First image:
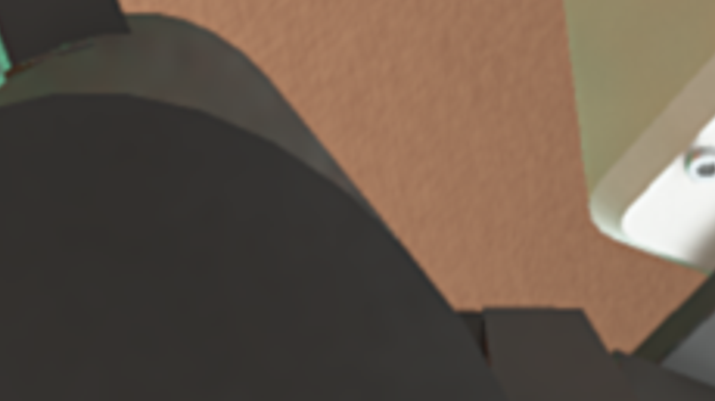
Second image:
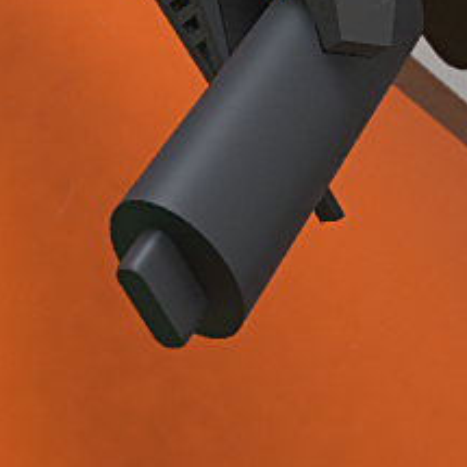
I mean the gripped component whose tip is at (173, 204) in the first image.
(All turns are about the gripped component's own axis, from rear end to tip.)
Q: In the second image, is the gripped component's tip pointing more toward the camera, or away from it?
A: toward
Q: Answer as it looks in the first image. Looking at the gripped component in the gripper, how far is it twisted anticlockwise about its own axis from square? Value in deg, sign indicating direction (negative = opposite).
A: 20
